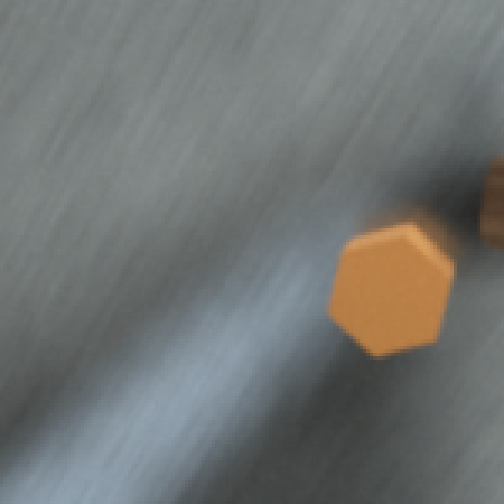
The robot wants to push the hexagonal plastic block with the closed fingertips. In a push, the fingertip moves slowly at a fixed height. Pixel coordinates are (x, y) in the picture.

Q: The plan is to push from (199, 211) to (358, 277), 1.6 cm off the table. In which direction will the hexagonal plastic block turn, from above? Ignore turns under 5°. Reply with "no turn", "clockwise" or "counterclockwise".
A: no turn
